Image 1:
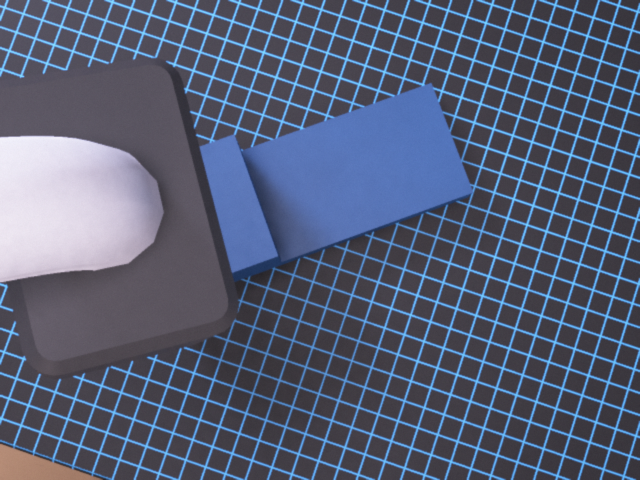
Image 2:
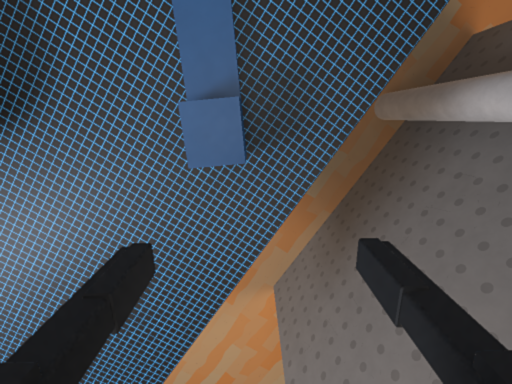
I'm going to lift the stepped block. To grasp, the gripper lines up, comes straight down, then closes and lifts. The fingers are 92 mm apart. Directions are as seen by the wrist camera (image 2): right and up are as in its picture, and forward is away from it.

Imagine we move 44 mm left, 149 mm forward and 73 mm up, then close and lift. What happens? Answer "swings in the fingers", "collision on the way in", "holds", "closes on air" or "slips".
holds

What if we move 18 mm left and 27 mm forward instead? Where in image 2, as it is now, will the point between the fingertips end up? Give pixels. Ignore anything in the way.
[224, 244]

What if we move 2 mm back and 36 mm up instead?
[255, 176]
